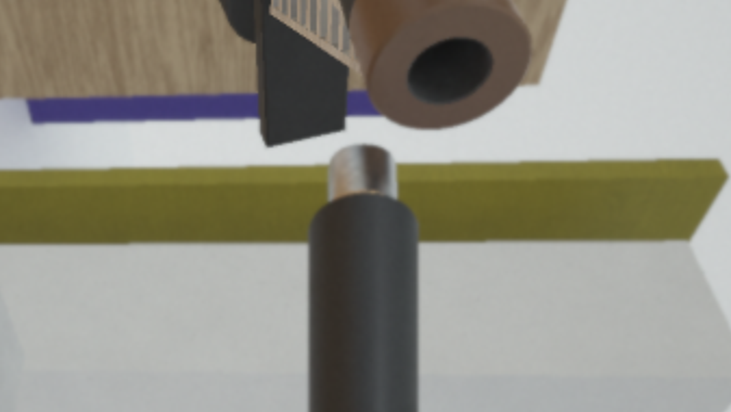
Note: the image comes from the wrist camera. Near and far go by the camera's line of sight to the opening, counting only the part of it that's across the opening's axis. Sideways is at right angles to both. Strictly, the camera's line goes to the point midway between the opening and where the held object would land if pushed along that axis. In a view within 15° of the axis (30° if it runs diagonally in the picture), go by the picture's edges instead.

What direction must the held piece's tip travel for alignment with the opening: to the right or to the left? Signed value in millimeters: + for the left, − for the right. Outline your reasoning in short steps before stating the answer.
Tip at (362, 161), opening at (449, 72)
Gap along the axis ≈ 1.0 mm
Pushed straight in, it lands at (360, 155)
Its miss has a component of 110.8 px to the left
Scale that way ≈ 9.92 px/mm
Offset = 110.8 / 9.92 = 11.2 mm
Answer: -11.2
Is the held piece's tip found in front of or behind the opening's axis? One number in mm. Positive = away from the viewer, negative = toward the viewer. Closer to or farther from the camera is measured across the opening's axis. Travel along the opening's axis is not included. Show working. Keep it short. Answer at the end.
Tip at (362, 161), opening at (449, 72)
Gap along the axis ≈ 1.0 mm
Pushed straight in, it lands at (360, 155)
Its miss has a component of 49.8 px away from the viewer
Scale that way ≈ 6.87 px/mm
Offset = 49.8 / 6.87 = 7.2 mm
Answer: 7.2
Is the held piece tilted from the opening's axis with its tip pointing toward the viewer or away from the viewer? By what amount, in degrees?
toward, 8 degrees
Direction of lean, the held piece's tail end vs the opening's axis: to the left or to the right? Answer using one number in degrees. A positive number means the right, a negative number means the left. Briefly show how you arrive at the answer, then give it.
Tip at (362, 161)
20 mm back along its center line: (362, 331)
If it were straight, that would be at (403, 310)
The difference has a component of 47.9 px to the left
At about 10.75 px/mm, that's 47.9 / 10.75 = 4.5 mm
Its tail end leans asin(4.5 / 20) = 13° that way, so its tip points to the right
Answer: -13
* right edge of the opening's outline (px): (490, 57)
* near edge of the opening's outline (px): (441, 42)
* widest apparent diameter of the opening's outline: 86 px
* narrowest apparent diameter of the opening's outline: 59 px
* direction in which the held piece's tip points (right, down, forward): [0.13, -0.84, 0.52]
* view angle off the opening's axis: 42 degrees
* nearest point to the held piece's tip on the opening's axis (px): (451, 78)
